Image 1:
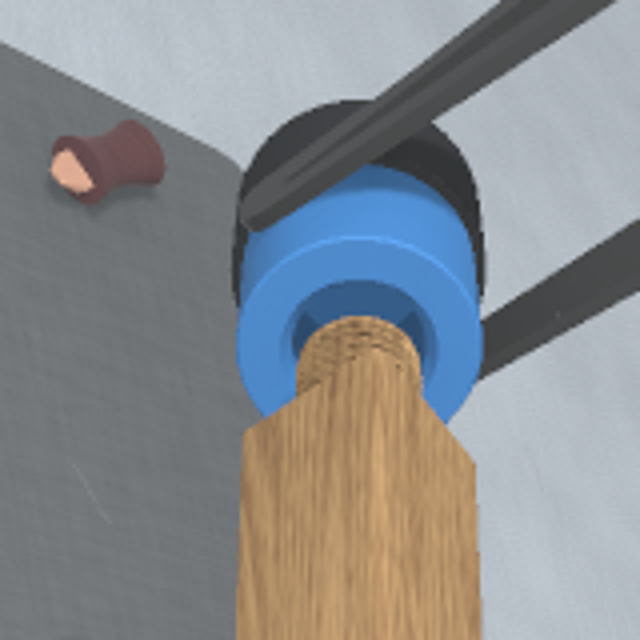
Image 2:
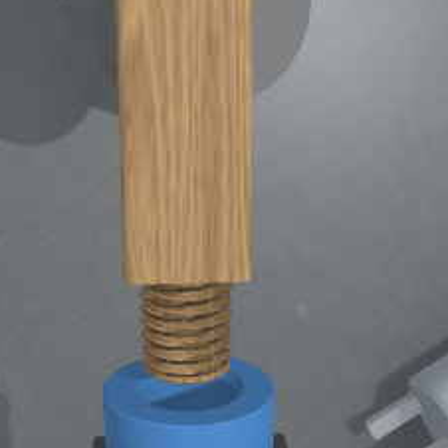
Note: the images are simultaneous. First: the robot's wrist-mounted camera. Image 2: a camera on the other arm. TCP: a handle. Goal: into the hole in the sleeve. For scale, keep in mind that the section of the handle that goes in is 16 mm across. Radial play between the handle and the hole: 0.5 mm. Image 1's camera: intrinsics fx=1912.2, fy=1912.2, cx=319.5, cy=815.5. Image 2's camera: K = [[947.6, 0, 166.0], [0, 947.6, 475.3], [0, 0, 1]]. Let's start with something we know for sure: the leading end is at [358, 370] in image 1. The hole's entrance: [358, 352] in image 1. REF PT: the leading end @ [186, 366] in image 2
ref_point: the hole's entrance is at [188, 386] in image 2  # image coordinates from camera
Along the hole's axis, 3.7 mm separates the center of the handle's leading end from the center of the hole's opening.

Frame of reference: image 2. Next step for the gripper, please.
It's lined up and straight, so push it straight in.
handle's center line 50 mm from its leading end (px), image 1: [359, 612]
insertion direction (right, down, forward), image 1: [0.01, -0.68, 0.73]
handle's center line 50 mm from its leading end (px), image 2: [183, 62]
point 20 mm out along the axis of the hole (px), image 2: [187, 278]
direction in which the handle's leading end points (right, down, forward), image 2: [0.02, 0.86, 0.51]
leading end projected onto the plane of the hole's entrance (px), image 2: [187, 385]
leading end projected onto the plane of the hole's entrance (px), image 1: [358, 354]
